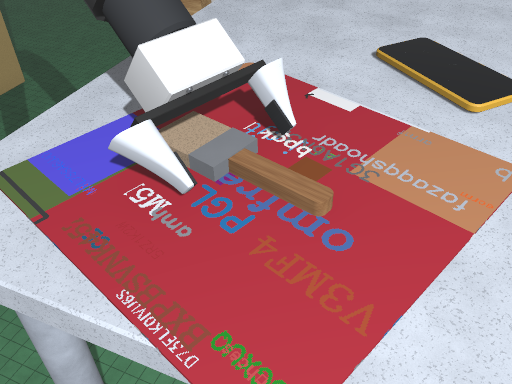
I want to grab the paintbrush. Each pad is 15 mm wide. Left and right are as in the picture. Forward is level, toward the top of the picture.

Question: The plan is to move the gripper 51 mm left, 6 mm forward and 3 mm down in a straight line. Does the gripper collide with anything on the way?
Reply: Yes
